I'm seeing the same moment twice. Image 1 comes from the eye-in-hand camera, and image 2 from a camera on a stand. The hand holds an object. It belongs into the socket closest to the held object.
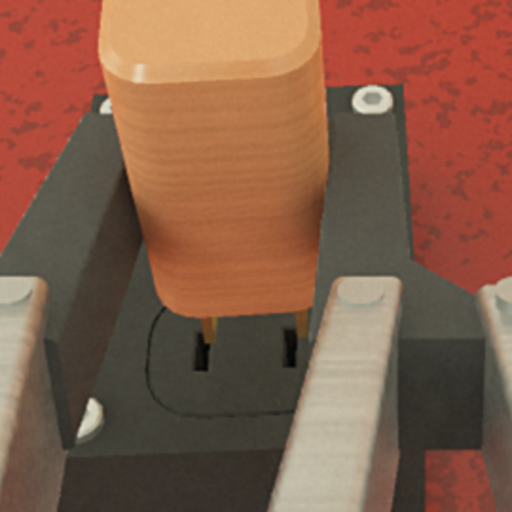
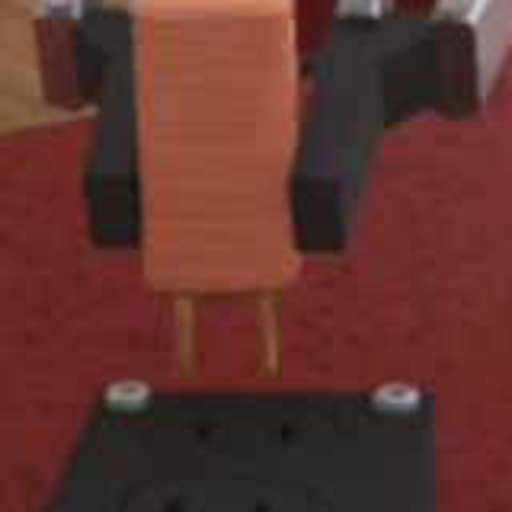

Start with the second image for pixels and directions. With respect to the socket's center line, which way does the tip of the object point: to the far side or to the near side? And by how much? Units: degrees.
2° to the near side
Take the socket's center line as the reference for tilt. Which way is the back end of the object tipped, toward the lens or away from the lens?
Away from the lens
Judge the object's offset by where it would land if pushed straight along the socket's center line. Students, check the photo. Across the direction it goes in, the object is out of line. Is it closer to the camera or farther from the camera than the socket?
Farther
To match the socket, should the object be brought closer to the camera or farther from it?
Closer
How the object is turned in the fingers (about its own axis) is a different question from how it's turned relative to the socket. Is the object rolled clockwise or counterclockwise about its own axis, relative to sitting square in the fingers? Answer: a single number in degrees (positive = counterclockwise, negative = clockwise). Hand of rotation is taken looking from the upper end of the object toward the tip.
5
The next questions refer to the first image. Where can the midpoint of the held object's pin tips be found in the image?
(257, 322)
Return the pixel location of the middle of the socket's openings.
(246, 348)
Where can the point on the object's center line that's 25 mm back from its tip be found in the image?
(240, 210)
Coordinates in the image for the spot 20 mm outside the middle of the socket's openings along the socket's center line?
(232, 262)
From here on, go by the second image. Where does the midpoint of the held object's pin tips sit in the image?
(227, 373)
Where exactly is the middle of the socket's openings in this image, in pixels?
(243, 430)
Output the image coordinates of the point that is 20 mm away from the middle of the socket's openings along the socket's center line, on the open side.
(238, 308)
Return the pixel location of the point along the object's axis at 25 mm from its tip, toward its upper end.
(221, 217)
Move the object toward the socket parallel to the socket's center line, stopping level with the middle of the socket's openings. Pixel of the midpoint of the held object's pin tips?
(229, 426)
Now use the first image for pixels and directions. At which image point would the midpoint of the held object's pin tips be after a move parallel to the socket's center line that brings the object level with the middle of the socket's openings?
(262, 358)
